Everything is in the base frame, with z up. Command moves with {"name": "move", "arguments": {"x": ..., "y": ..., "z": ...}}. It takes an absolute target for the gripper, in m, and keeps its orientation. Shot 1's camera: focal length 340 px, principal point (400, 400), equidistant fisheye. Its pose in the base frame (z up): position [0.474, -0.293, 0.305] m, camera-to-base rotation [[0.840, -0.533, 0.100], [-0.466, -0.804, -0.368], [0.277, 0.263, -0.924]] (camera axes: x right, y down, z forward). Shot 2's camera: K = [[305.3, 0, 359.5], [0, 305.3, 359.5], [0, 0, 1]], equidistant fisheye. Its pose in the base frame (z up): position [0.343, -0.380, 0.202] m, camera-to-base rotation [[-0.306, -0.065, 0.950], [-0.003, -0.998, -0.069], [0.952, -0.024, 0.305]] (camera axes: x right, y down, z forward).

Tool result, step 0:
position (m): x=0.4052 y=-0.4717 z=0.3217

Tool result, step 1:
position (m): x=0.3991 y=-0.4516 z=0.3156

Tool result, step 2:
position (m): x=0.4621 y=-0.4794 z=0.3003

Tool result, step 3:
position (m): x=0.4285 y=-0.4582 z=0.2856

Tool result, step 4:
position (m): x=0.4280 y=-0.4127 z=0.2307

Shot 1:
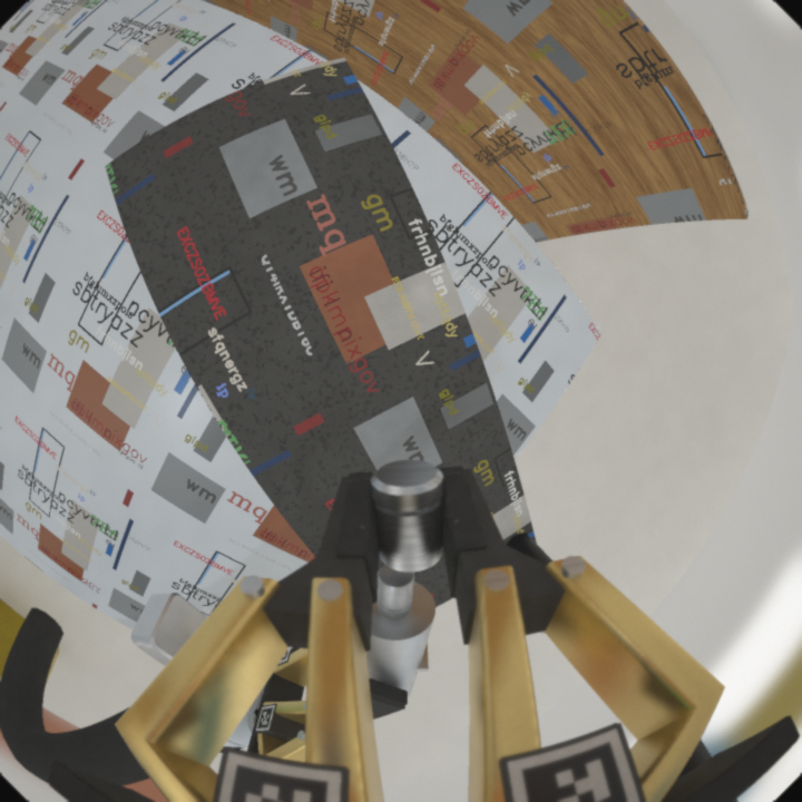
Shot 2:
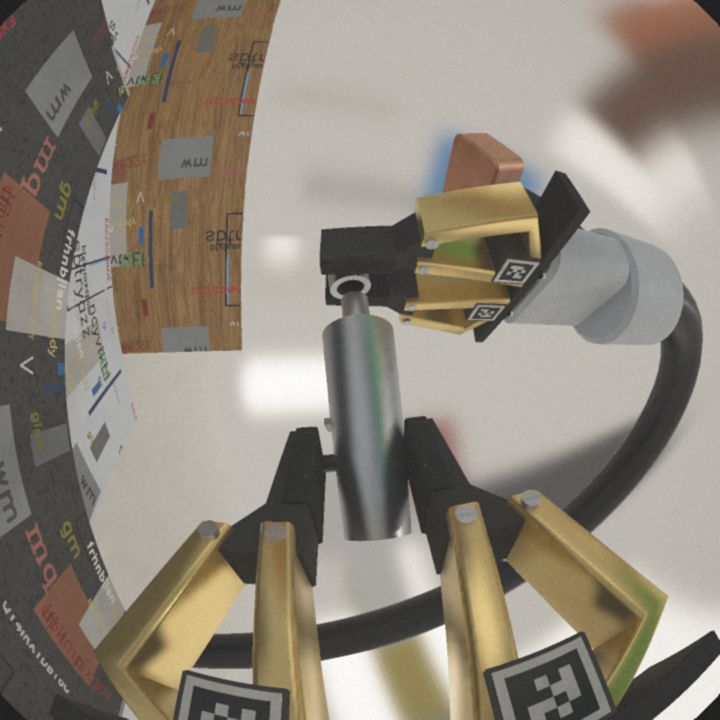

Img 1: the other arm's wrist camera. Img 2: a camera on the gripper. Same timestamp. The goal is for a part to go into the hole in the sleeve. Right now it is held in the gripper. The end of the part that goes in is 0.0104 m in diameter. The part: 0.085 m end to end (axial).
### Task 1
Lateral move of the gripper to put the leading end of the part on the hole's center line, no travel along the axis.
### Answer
{"name": "move", "arguments": {"x": 0.4320, "y": -0.4146, "z": 0.2317}}

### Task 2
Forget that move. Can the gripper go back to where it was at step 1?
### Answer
{"name": "move", "arguments": {"x": 0.3991, "y": -0.4516, "z": 0.3156}}
